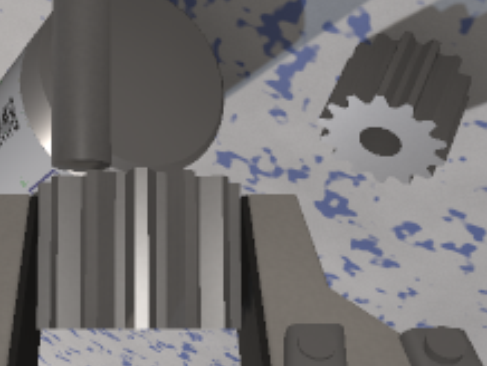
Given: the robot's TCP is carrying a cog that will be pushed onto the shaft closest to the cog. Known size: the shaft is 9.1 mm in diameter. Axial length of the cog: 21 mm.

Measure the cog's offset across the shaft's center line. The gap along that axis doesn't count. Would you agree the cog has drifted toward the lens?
Yes
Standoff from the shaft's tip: 4.0 mm
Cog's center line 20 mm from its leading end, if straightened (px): [140, 322]
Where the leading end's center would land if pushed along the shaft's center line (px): [138, 161]
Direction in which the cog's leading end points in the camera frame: [0.00, -0.99, 0.12]
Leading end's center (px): [139, 187]
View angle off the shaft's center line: 78°
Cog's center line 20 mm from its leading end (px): [139, 322]
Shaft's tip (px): [81, 165]
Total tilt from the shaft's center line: 1°
